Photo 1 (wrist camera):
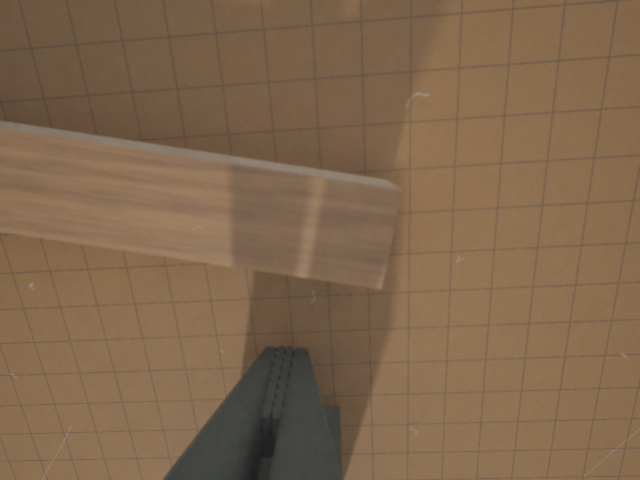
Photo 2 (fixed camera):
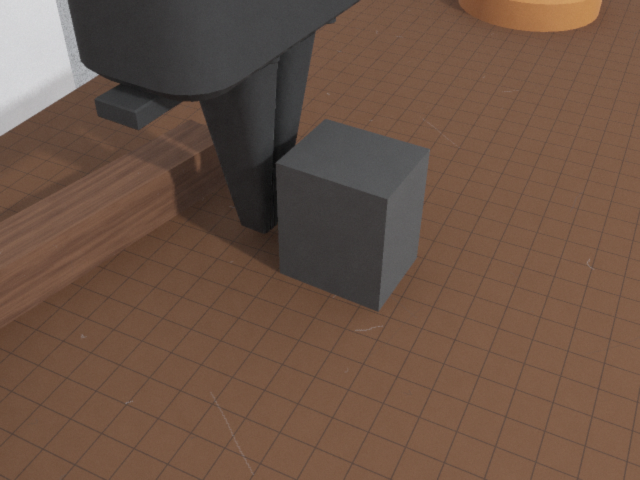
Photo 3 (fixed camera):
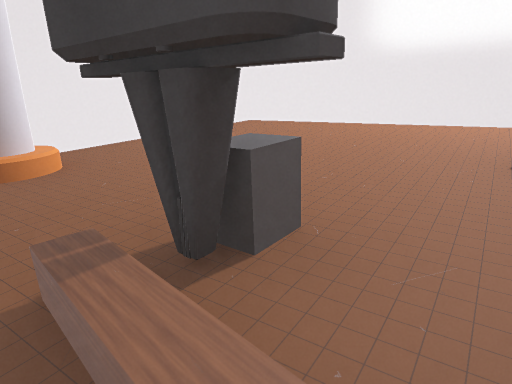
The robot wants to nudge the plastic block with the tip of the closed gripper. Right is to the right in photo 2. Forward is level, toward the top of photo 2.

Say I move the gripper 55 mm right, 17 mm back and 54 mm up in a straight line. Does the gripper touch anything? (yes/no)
yes
